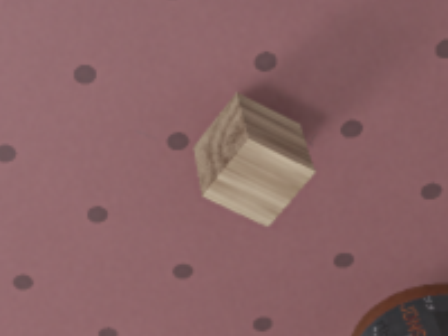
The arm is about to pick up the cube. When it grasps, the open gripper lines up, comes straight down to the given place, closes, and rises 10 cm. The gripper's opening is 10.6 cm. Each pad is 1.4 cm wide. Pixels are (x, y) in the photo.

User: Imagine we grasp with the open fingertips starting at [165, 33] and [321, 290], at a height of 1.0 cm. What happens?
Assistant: It's held firmly, and lifts cleanly.
